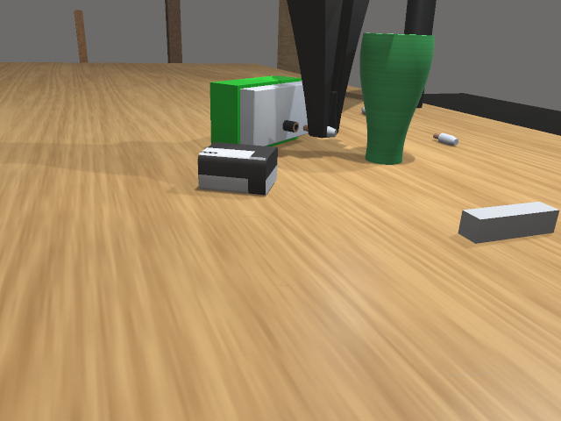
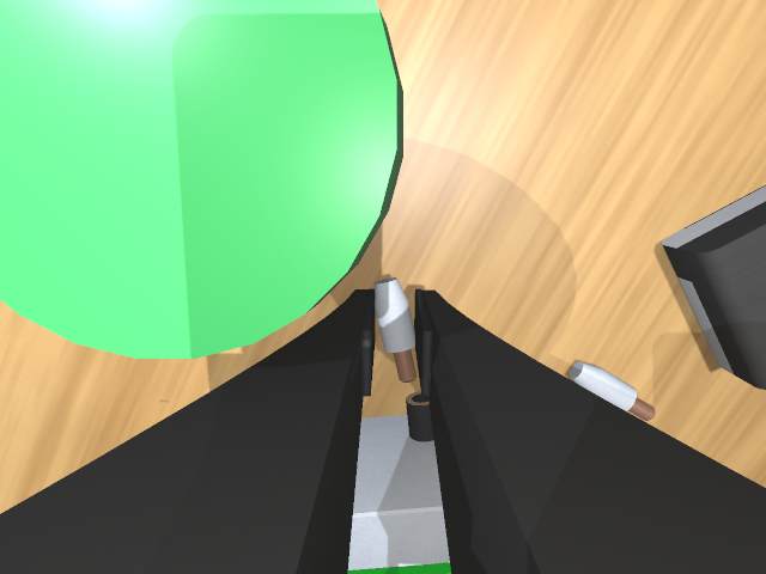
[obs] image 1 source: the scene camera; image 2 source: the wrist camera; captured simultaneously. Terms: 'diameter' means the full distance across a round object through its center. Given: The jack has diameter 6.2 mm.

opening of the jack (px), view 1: (296, 127)
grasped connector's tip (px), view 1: (303, 127)
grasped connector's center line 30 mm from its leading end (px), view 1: (333, 133)
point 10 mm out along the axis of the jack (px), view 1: (305, 128)
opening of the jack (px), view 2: (421, 398)
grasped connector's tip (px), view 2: (408, 380)
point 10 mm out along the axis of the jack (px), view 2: (419, 368)
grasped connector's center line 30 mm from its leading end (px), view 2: (387, 286)
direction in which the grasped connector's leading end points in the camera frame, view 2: [0.22, 0.96, 0.17]
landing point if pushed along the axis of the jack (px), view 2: (410, 399)
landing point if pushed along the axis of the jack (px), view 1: (298, 126)
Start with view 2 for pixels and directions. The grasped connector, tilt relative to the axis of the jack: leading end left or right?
right
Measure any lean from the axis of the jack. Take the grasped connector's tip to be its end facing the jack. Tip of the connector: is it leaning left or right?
Right.
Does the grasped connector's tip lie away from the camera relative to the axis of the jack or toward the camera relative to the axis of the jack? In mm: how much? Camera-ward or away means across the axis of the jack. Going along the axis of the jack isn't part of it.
0 mm
